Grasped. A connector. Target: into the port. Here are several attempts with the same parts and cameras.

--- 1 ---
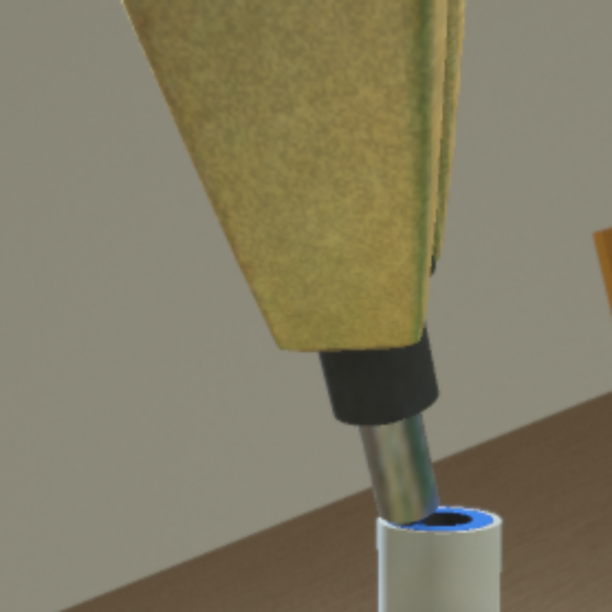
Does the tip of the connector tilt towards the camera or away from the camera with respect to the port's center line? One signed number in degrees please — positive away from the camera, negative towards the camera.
17
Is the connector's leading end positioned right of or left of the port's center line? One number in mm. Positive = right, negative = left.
-2.6
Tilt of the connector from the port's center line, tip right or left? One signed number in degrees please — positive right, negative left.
11
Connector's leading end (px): (410, 515)
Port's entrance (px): (439, 519)

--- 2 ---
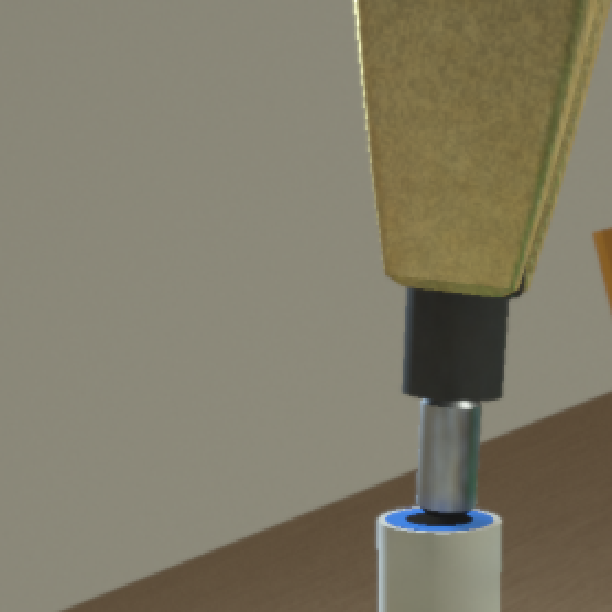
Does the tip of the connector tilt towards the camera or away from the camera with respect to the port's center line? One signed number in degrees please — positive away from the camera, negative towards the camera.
3
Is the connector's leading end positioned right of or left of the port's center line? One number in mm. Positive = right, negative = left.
0.5
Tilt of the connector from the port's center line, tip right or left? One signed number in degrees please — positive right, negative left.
-3
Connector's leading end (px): (445, 512)
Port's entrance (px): (439, 519)

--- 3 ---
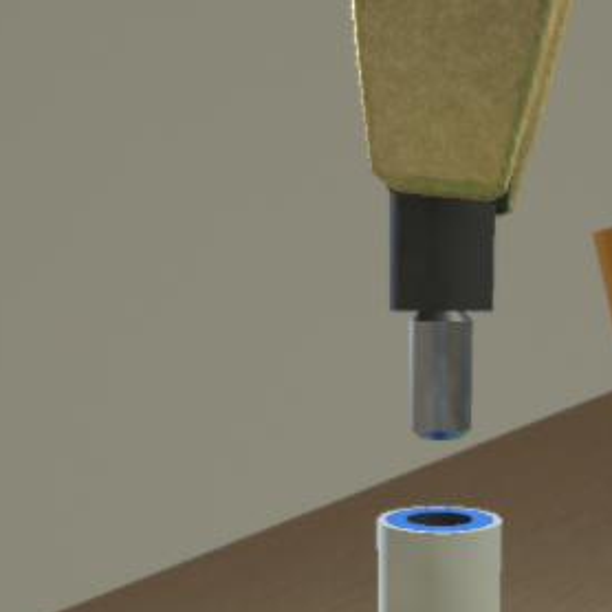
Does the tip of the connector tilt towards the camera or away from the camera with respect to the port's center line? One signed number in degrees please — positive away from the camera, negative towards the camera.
0
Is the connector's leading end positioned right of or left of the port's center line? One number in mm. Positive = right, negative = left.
0.0
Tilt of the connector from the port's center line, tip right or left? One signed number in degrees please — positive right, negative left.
0
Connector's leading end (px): (440, 437)
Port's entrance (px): (439, 519)

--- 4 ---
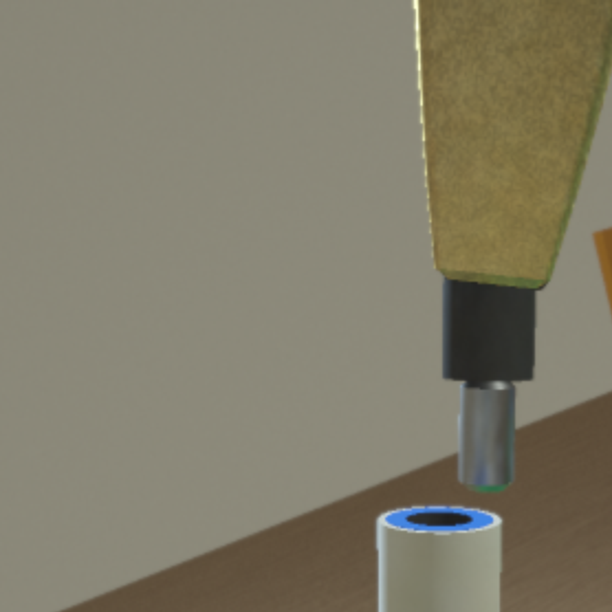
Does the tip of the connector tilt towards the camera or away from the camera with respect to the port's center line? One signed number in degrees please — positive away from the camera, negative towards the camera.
0
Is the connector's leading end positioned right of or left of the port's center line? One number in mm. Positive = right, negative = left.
4.4
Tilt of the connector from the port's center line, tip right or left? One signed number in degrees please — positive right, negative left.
0
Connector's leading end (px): (485, 488)
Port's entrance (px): (439, 519)

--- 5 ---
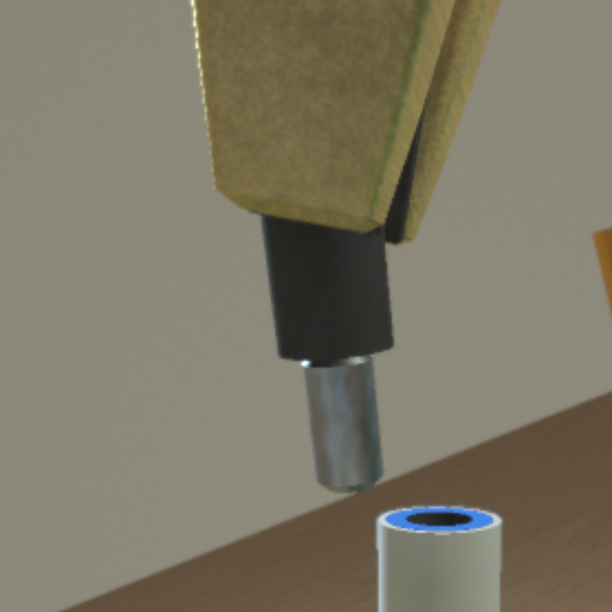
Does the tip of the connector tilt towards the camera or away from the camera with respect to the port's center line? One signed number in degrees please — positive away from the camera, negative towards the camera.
6
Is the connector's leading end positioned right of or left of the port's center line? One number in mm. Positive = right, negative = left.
-7.6
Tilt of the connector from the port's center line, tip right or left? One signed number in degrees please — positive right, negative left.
5
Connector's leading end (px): (351, 485)
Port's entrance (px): (439, 519)

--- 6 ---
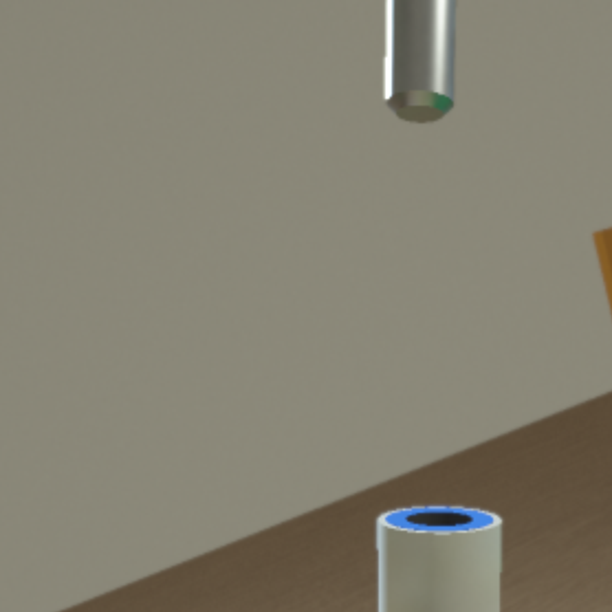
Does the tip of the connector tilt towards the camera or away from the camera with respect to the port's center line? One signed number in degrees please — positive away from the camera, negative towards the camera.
-11
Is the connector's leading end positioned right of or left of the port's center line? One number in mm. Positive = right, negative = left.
-1.9
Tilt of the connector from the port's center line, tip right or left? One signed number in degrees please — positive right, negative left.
-1
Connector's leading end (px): (419, 114)
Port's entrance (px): (439, 519)

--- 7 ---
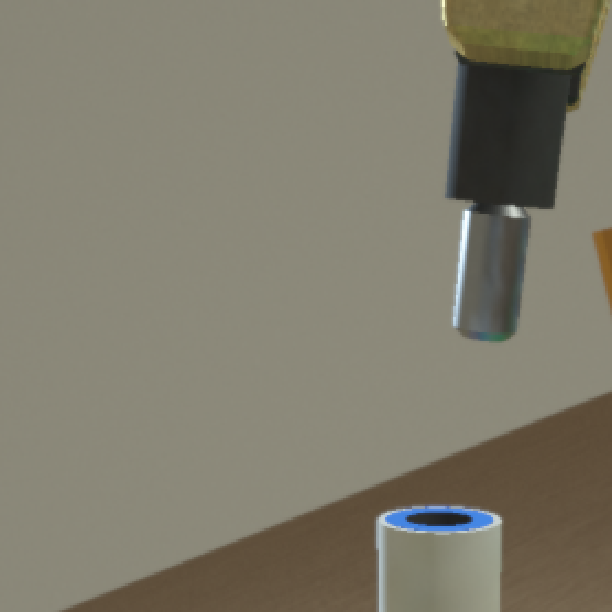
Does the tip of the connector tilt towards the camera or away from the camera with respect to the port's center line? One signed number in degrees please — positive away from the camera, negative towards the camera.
6
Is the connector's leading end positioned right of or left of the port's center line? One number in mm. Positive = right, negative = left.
3.7
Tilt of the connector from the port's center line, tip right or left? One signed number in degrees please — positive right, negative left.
-5
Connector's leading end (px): (484, 338)
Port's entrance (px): (439, 519)

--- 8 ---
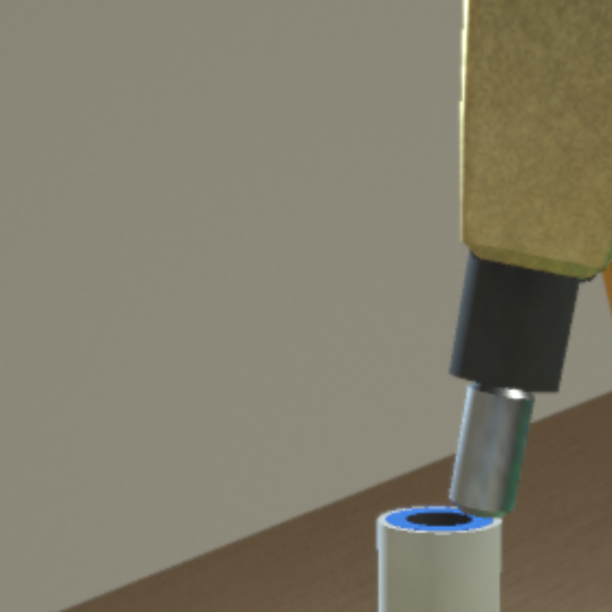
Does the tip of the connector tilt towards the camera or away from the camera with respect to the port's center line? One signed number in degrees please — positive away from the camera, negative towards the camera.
2
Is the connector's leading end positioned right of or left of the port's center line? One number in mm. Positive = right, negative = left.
3.5
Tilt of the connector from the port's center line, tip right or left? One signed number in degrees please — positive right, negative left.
-9
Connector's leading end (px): (480, 512)
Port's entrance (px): (439, 519)
